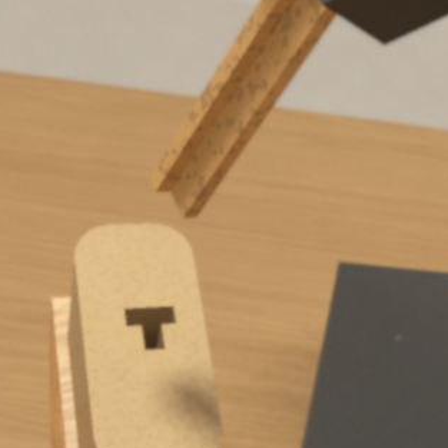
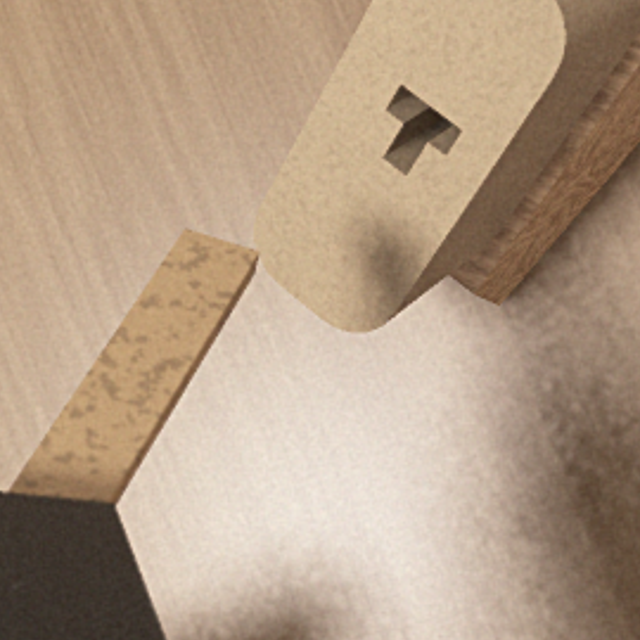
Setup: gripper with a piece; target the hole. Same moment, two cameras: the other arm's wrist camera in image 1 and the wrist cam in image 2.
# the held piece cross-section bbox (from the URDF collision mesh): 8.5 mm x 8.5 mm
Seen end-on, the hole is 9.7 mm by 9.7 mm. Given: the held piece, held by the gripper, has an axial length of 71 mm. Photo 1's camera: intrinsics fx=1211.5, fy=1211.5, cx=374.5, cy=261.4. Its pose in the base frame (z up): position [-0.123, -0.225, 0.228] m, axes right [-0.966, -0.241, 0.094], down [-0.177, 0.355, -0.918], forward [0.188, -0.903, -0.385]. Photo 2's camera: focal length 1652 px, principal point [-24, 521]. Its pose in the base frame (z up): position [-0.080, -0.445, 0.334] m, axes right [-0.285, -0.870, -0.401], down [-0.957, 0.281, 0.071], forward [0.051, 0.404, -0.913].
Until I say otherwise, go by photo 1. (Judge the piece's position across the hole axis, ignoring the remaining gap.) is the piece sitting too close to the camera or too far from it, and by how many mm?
too close to the camera, 0.9 mm
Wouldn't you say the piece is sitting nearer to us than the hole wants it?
Yes
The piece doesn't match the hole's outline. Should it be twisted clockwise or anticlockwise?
clockwise
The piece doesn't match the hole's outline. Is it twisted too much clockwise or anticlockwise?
anticlockwise
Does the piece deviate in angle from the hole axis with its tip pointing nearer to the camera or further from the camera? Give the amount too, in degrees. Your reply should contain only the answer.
5° nearer
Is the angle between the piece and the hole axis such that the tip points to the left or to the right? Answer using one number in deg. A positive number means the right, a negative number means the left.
-15
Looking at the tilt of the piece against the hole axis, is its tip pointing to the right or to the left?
Left
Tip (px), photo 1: [179, 198]
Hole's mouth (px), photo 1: [151, 328]
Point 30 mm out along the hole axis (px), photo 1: [169, 238]
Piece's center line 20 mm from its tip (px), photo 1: [230, 122]
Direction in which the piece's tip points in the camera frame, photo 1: [-0.50, 0.56, 0.66]
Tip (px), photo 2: [216, 270]
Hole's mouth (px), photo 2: [412, 137]
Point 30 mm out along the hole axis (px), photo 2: [283, 222]
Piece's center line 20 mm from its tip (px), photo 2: [151, 373]
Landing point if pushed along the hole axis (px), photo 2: [409, 143]
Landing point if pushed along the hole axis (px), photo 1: [152, 332]
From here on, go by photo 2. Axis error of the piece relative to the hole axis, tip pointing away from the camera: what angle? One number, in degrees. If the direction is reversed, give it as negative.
7
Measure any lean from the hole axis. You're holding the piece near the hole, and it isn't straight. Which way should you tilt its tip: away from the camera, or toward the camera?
toward
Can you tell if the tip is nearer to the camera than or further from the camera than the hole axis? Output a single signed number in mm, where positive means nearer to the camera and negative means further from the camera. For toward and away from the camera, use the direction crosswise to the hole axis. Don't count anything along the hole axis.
-0.9
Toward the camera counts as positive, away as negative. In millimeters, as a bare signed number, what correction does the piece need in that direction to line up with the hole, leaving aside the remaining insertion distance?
0.9
